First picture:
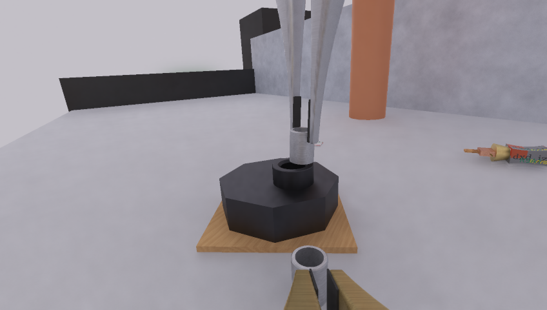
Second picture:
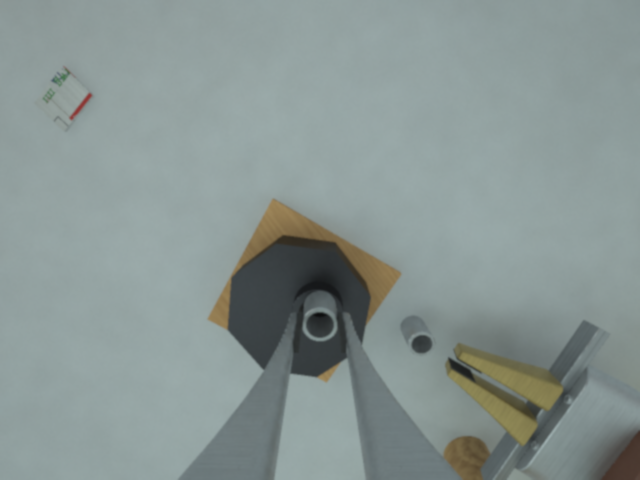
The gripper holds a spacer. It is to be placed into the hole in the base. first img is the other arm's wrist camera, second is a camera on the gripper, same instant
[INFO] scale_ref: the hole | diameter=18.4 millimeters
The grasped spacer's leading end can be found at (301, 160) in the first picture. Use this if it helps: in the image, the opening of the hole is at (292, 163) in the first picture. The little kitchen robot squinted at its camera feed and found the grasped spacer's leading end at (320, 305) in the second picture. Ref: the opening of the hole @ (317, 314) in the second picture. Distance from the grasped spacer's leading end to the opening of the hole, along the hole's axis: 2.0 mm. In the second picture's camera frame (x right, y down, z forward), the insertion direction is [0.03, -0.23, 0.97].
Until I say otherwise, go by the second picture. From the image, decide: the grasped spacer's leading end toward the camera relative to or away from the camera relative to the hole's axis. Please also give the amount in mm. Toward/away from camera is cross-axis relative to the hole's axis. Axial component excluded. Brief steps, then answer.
The second picture: leading end at (320, 305), hole at (317, 314)
The first picture: leading end at (301, 160), hole at (292, 163)
Let g be the gap along the axis, d the offset away from the second picture's camera, and s the offset to the right in the second picture
s ≈ 1.1 mm
In the second picture it looks -5.1 mm out along the axis: 0.46 g + 0.89 d - 0.01 s = -5.1
In the first picture it looks 2.5 mm out along the axis: 0.94 g - 0.14 d - 0.31 s = 2.5
Solving: g = 2.0 mm, d = -6.8 mm
Answer: Toward, 6.8 mm
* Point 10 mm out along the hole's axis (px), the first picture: (292, 151)
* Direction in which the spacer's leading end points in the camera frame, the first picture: [0.01, 0.95, 0.32]
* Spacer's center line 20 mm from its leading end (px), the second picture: (320, 322)
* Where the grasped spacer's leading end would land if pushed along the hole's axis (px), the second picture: (320, 304)
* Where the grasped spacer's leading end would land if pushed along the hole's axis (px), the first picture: (301, 162)
